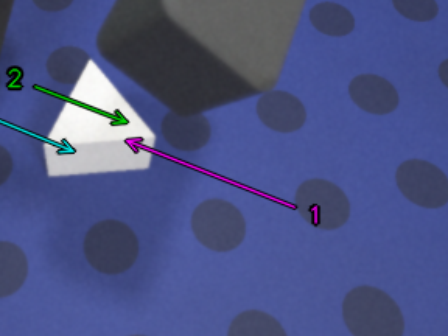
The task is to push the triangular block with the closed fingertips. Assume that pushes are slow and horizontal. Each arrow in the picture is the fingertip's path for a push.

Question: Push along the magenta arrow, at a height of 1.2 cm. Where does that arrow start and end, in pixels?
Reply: From [294, 207] to [127, 140]

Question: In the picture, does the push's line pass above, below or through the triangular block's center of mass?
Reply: Through it

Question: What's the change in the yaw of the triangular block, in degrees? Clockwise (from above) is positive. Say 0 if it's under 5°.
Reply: 0
